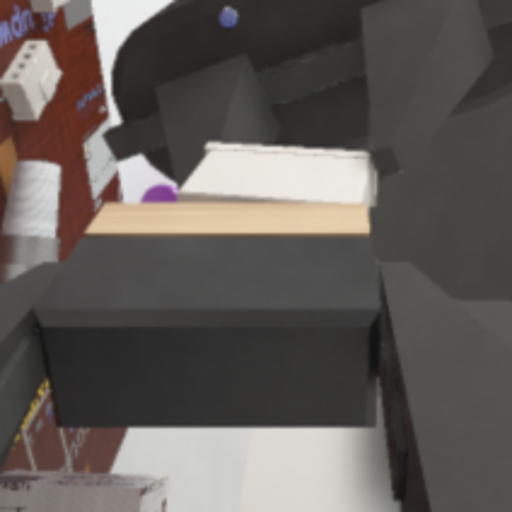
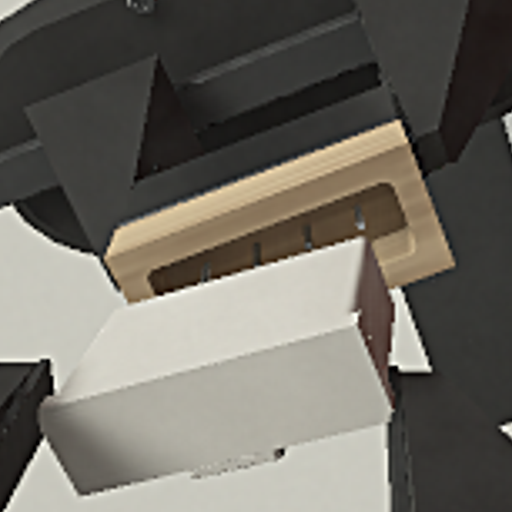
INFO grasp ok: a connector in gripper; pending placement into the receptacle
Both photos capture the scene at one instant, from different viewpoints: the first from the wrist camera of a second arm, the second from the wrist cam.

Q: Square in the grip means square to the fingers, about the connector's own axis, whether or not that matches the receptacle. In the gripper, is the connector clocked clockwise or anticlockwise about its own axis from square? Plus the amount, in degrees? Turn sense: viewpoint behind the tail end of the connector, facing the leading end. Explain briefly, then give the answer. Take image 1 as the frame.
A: Across its leading end, its midline runs from [178, 216] to [360, 231]
Square in the fingers, that would run from [187, 245] to [353, 200]
So it's rolled about 21° anticlockwise
=> 21° anticlockwise

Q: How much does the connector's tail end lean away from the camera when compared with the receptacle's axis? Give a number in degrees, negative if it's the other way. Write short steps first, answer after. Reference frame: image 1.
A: Leading end at [267, 223]
10 mm back along its center line: [282, 191]
If it were straight, that would be at [272, 193]
The difference has a component of 4.5 px nearer to the camera
At about 5.66 px/mm, that's 4.5 / 5.66 = 0.8 mm
Its tail end leans asin(0.8 / 10) = 5° that way, so its leading end points further from the camera
=> -5

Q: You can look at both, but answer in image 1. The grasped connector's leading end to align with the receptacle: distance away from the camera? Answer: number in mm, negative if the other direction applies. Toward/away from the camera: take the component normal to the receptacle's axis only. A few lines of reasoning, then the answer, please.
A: Image 1: leading end at [267, 223], receptacle at [238, 253]
Image 2: leading end at [251, 310], receptacle at [282, 262]
Let g be the gap along the axis, d the offset away from image 1's camera, and s the offset to the right in image 1
s ≈ 3.1 mm
In image 1 it looks 5.0 mm out along the axis: 0.53 g - 0.85 d + 0.03 s = 5.0
In image 2 it looks 4.6 mm out along the axis: 0.43 g + 0.75 d + 0.5 s = 4.6
Solving: g = 8.2 mm, d = -0.6 mm
=> 0.6

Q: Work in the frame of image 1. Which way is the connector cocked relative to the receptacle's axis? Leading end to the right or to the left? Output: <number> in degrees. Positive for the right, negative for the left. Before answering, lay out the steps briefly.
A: Leading end at [267, 223]
10 mm back along its center line: [282, 191]
If it were straight, that would be at [272, 193]
The difference has a component of 9.8 px to the right
At about 6.31 px/mm, that's 9.8 / 6.31 = 1.6 mm
Its tail end leans asin(1.6 / 10) = 9° that way, so its leading end points to the left
=> -9

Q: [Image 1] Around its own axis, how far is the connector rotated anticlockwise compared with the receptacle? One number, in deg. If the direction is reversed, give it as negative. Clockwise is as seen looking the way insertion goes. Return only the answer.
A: -1
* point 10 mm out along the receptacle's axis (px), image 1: [246, 218]
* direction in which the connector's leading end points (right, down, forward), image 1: [-0.17, 0.41, -0.90]
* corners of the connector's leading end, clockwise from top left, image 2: [111, 309], [367, 233], [398, 311], [147, 378]
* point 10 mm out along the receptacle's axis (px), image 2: [283, 308]
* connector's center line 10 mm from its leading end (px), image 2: [228, 367]
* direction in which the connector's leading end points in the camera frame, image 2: [0.11, -0.39, 0.91]
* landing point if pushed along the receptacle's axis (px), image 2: [254, 272]
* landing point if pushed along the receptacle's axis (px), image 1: [262, 253]

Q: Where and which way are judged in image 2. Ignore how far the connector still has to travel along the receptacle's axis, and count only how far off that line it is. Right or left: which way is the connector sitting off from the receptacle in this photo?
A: left

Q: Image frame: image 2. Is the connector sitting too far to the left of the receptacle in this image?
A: Yes
